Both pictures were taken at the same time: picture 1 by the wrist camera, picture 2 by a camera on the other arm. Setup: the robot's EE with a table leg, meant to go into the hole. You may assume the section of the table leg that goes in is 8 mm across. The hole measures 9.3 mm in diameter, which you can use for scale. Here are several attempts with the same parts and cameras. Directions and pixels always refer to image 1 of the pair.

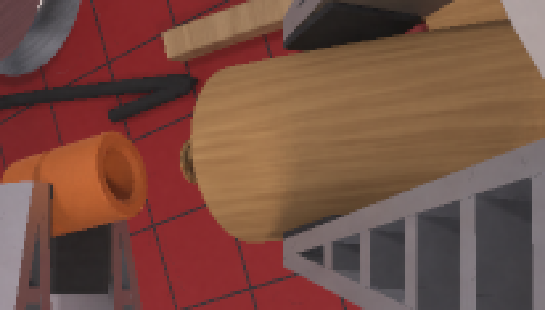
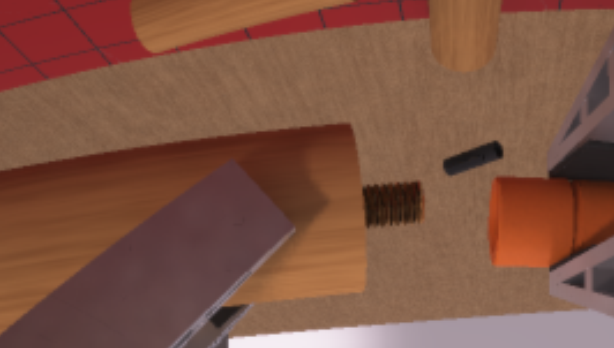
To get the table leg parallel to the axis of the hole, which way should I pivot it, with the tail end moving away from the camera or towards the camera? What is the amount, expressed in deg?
8.7 degrees away
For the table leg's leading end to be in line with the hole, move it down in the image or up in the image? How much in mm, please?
1.1 mm up
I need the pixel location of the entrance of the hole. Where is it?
[122, 174]
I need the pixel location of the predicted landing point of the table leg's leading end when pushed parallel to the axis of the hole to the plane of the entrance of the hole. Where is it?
[133, 177]

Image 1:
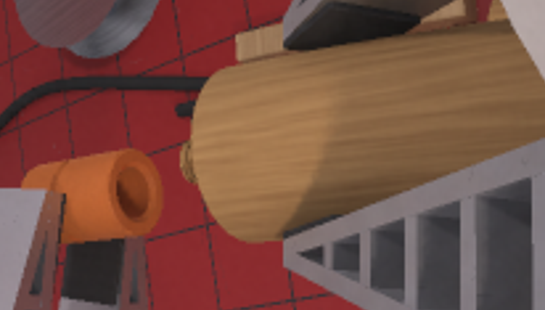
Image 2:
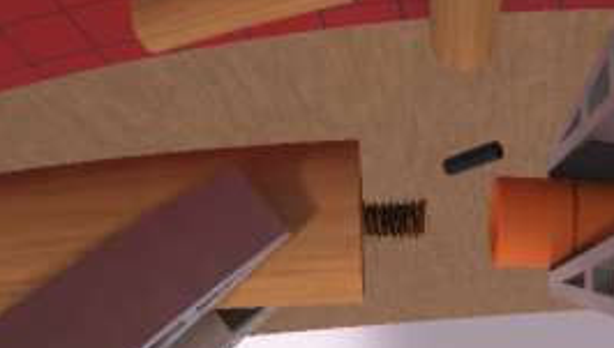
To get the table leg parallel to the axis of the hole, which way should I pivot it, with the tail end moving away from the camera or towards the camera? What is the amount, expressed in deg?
2.4 degrees away
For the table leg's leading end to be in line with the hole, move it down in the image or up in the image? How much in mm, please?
3.8 mm down
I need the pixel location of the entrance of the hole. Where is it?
[136, 192]
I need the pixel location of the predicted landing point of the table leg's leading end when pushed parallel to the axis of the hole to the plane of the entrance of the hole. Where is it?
[141, 169]

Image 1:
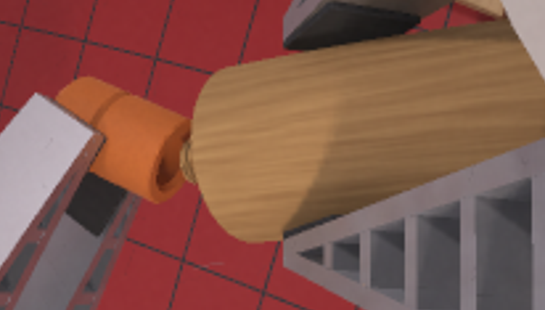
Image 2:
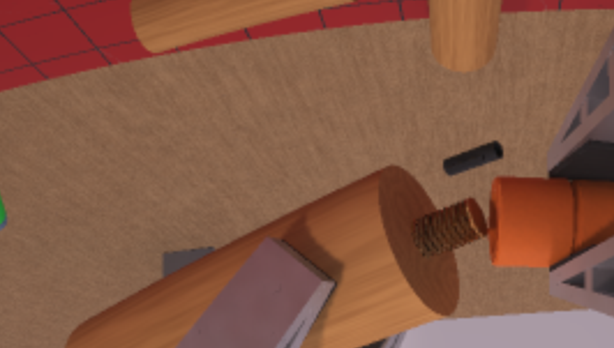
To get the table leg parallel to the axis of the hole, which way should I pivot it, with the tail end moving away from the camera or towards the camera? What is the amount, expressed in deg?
19.2 degrees away
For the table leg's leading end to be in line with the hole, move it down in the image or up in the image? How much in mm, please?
1.4 mm down
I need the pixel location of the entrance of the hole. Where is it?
[175, 162]
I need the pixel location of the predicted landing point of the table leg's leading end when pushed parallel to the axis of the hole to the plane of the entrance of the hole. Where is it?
[181, 156]

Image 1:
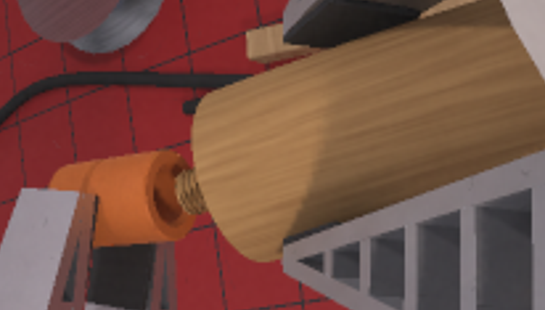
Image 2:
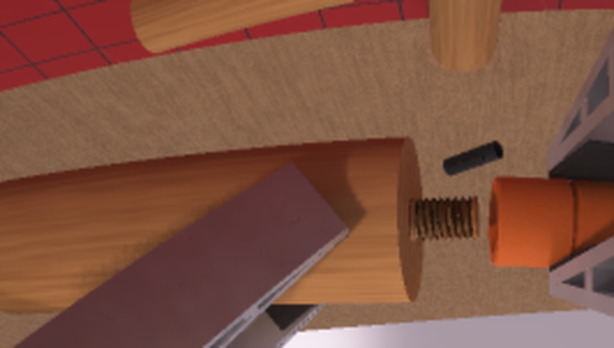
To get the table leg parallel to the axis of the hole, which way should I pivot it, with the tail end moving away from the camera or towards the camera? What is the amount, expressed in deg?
2.5 degrees towards
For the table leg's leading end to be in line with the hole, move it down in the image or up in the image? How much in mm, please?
0.1 mm up
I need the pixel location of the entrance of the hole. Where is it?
[173, 194]
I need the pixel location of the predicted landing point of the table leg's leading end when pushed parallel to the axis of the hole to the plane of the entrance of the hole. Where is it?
[174, 195]

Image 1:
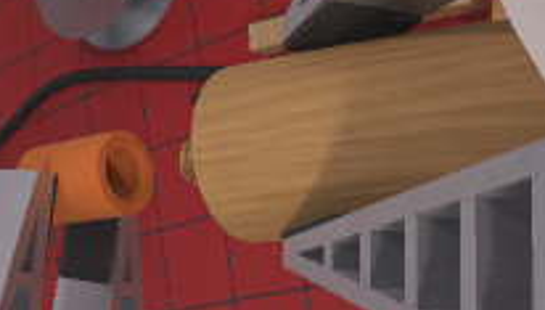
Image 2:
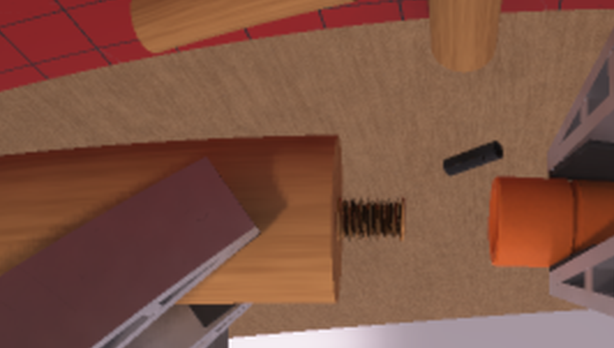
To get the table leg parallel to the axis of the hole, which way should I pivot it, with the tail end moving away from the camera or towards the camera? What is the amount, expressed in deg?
0.0 degrees
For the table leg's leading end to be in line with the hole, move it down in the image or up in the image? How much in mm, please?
0.0 mm
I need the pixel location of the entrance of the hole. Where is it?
[126, 172]
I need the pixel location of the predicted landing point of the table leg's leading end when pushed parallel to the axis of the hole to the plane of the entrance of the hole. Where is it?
[126, 172]
